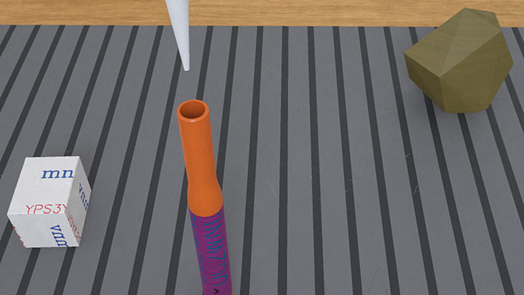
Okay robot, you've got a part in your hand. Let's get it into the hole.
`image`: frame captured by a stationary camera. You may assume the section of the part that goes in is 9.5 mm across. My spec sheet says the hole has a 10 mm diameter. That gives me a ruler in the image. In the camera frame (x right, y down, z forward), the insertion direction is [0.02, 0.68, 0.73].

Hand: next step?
It's lined up and straight, so push it straight in.
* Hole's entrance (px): (192, 109)
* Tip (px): (186, 69)
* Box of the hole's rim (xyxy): [179, 101, 205, 118]
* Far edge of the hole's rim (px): (191, 101)
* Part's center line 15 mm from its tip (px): (182, 35)
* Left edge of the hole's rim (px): (179, 111)
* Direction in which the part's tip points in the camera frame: [0.02, 0.68, 0.73]
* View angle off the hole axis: 46.9°
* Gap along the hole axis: 20.5 mm
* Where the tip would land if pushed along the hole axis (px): (192, 109)
